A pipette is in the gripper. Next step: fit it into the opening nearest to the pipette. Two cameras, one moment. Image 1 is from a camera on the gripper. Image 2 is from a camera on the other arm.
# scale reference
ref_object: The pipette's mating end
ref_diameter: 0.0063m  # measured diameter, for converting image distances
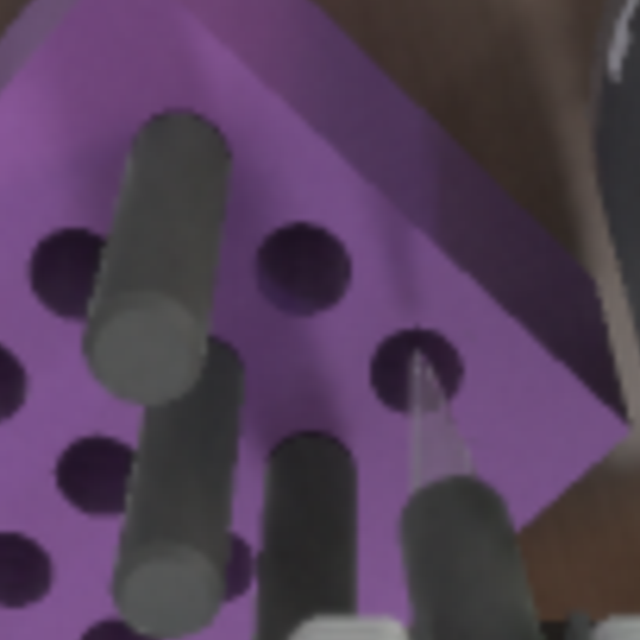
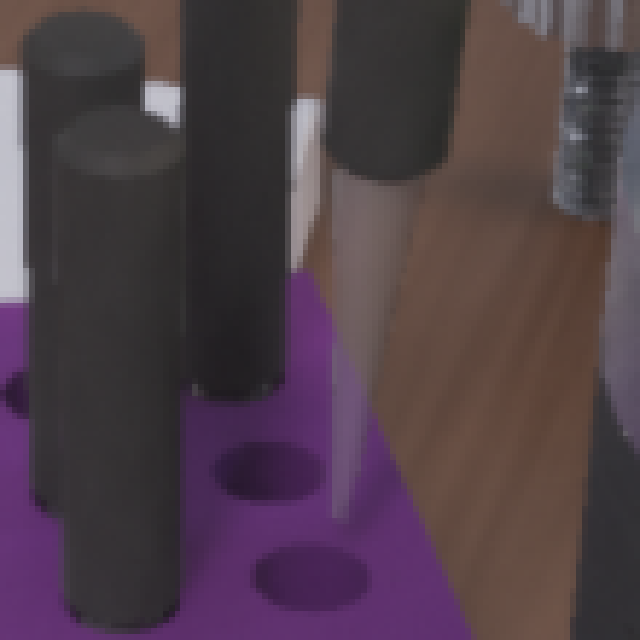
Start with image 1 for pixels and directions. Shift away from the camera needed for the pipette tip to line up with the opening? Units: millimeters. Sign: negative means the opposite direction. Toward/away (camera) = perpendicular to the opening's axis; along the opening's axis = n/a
3.1
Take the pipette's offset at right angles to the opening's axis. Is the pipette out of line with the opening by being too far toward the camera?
Yes
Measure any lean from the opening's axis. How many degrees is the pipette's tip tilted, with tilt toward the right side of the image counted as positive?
-4°
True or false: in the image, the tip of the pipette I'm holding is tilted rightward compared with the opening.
False
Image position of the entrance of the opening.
(416,372)
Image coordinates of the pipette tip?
(419,358)
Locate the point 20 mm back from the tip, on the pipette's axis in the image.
(441,465)
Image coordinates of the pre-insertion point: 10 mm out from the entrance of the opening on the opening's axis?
(418,424)
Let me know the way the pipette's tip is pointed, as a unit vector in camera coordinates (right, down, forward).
[-0.06, -0.59, 0.81]
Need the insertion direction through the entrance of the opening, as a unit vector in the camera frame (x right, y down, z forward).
[0.00, -0.60, 0.80]
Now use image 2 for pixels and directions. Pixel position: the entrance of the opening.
(311,577)
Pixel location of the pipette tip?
(338,515)
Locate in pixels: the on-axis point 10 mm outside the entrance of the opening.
(316,461)
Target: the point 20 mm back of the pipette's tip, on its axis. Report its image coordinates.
(368,275)
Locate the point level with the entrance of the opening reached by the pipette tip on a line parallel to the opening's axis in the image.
(336,558)
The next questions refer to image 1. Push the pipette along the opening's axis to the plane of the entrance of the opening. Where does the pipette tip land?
(418,339)
